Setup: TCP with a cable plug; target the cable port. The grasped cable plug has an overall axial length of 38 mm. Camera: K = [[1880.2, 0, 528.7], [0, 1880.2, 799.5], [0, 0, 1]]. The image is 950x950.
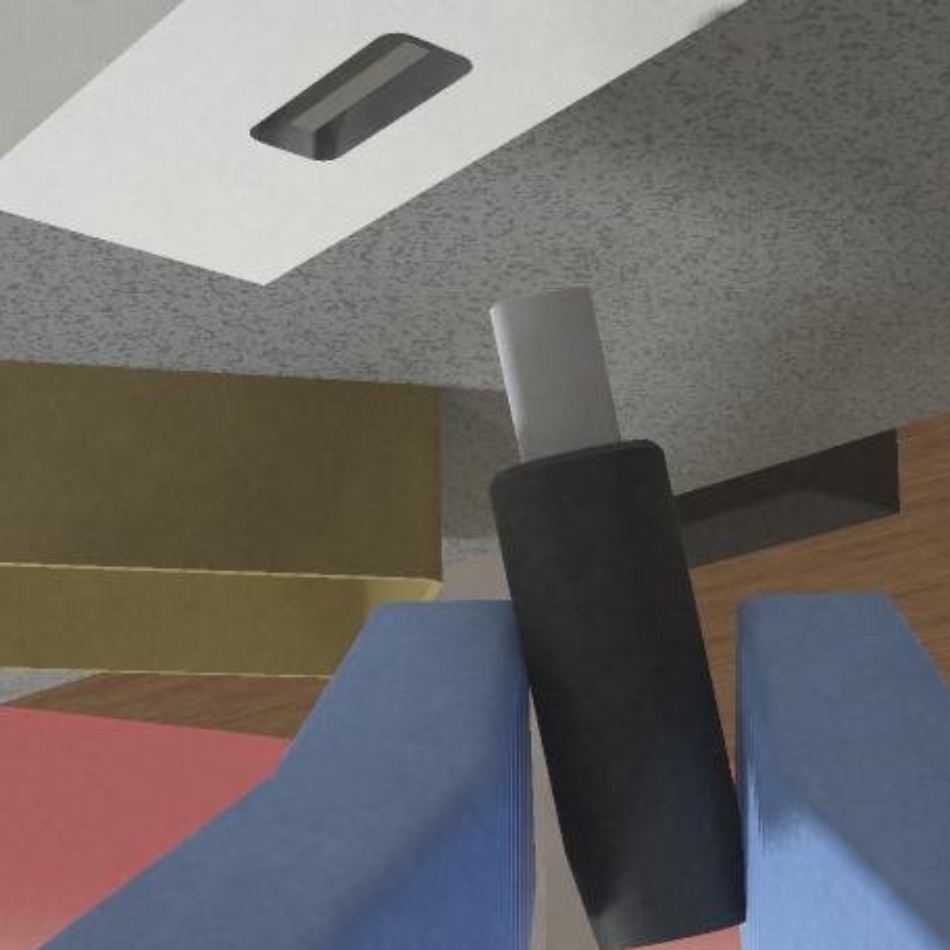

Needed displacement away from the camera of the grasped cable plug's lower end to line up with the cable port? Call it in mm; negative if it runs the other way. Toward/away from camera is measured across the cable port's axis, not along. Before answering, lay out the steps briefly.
Tip at [542, 321], cable port at [357, 101]
Gap along the axis ≈ 12.6 mm
Pushed straight in, it lands at [539, 126]
Its miss has a component of 24.2 px farther from the camera
Scale that way ≈ 7.96 px/mm
Offset = 24.2 / 7.96 = 3.0 mm
=> -3.0
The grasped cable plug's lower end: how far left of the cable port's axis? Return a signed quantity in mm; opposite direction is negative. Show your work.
Tip at [542, 321], cable port at [357, 101]
Gap along the axis ≈ 12.6 mm
Pushed straight in, it lands at [539, 126]
Its miss has a component of 182.3 px right
Scale that way ≈ 16.34 px/mm
Offset = 182.3 / 16.34 = 11.2 mm
=> -11.2
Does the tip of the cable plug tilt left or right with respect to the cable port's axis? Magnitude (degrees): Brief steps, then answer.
Tip at [542, 321]
30 mm back along its center line: [643, 799]
If it were straight, that would be at [548, 806]
The difference has a component of 99.9 px right
At about 16.5 px/mm, that's 99.9 / 16.5 = 6.1 mm
Its rear end leans asin(6.1 / 30) = 12° that way, so its tip points left
=> left, 12 deg
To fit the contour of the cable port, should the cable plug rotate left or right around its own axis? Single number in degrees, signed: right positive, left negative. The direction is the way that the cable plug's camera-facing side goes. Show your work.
Across its tip, its midline runs from [495, 331] to [589, 310]
Matched to the cable port, that would run from [506, 321] to [577, 321]
So it's rolled about 43° left
=> 43
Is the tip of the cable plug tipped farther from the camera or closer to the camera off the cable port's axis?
closer
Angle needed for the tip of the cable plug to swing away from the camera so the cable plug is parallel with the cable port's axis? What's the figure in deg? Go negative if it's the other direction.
8
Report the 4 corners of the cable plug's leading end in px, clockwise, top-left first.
[487, 301], [588, 279], [590, 338], [502, 358]
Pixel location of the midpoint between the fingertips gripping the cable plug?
[632, 753]
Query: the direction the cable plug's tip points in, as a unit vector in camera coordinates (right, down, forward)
[-0.21, -0.98, -0.02]
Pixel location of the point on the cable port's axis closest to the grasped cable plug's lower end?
[357, 301]
